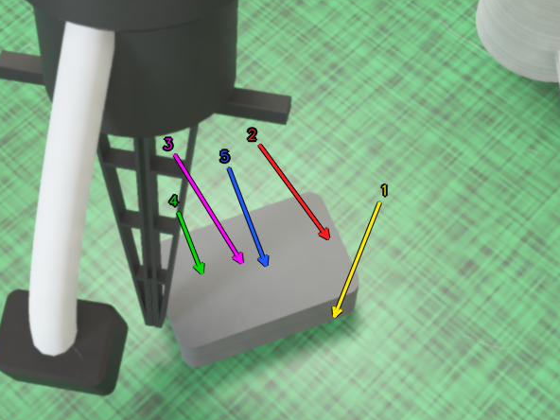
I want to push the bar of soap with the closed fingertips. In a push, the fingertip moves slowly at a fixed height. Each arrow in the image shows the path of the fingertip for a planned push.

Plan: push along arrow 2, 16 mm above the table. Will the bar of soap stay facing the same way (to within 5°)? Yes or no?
No
